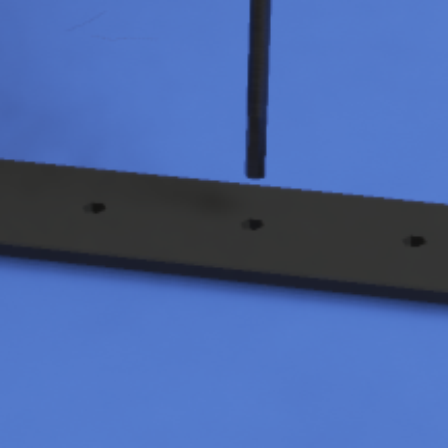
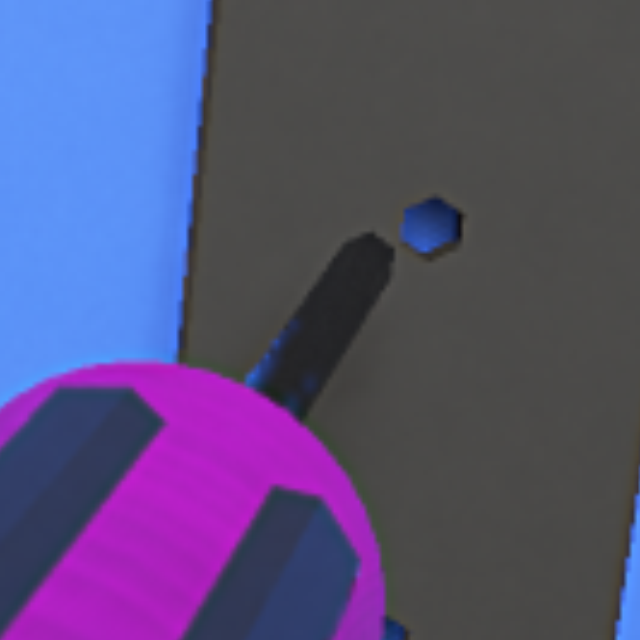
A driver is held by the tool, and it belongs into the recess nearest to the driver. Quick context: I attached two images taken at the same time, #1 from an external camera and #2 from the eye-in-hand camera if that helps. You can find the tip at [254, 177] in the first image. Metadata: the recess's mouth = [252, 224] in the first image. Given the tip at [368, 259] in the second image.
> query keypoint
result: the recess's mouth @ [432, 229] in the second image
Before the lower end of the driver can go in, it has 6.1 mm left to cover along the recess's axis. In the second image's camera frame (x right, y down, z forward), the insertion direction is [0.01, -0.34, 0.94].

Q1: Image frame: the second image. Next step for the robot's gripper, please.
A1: Swing the driver's rear end 14° to the right, pivoting on its tip. Move the driver 4.3 mm to the right. Then push it straight in.
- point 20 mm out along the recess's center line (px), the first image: [249, 108]
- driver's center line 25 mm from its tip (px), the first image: [260, 19]
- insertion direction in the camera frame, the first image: [0.06, 0.87, 0.49]
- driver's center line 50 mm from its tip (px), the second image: [189, 529]
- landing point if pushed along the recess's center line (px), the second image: [358, 234]
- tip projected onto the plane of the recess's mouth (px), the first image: [255, 212]

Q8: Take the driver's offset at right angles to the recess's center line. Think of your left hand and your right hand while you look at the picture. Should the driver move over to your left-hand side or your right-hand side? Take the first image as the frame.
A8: It should move over to the left-hand side.

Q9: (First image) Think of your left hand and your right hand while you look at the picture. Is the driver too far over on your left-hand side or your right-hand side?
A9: It's too far over on the right-hand side.
